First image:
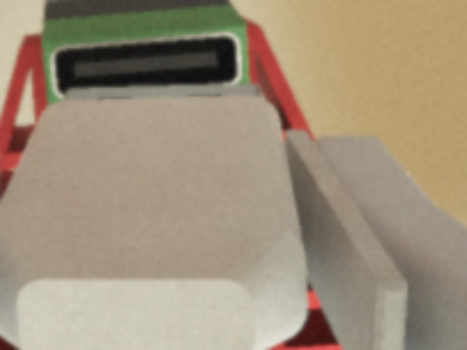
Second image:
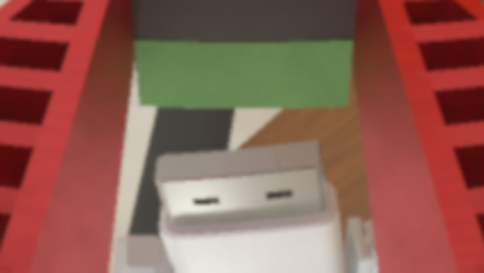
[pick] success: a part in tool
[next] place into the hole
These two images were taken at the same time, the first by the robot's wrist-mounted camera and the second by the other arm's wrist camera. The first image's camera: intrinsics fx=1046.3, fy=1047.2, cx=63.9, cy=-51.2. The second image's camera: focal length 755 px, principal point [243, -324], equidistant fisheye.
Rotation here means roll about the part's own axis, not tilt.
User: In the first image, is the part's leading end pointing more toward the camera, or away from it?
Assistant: Away

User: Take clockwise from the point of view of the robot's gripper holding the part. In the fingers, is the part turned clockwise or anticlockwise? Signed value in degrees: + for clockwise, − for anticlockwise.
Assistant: -4

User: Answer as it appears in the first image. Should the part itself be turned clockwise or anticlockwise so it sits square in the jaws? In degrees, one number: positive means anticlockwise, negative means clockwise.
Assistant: -4
